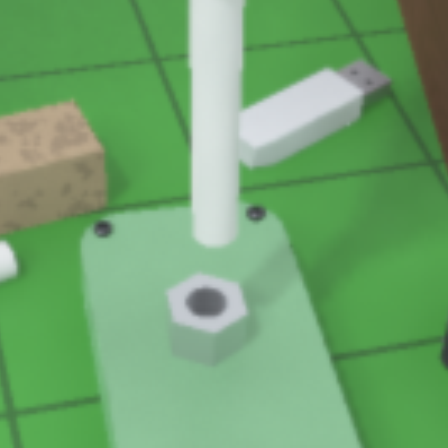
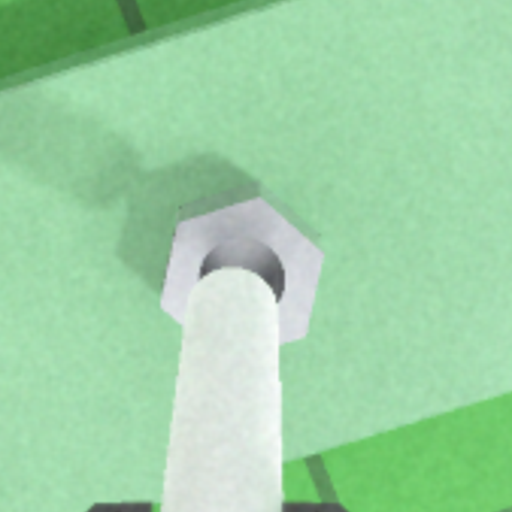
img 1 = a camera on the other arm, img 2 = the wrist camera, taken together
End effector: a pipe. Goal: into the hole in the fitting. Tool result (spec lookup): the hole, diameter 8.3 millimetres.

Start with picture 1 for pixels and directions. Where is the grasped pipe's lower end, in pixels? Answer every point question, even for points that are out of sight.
(215, 231)
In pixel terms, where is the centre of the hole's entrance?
(206, 302)
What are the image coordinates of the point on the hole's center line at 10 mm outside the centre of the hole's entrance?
(208, 263)
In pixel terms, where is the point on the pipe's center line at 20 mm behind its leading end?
(215, 138)
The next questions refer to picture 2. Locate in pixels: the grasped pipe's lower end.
(231, 312)
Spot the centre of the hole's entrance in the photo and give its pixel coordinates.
(241, 280)
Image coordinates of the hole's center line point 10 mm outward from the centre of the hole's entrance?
(242, 303)
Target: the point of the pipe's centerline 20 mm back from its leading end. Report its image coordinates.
(228, 379)
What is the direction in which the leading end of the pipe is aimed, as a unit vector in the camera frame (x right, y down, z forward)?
[0.02, -0.15, 0.99]
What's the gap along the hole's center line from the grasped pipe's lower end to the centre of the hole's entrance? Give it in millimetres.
17 mm
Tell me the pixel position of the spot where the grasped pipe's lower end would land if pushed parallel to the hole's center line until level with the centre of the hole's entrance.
(231, 272)
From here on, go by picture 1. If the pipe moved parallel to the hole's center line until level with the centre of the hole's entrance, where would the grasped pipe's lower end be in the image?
(211, 299)
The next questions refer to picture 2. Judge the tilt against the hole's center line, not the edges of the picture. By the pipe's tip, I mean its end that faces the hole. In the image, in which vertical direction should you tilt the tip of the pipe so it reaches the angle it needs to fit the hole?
Down
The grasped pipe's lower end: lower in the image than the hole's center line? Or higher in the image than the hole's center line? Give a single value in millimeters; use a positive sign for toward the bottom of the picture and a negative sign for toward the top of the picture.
-1
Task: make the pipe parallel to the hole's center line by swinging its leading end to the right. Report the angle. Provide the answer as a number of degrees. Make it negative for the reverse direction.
-1
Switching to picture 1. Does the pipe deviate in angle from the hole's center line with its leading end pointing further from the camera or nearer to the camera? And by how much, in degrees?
1° nearer
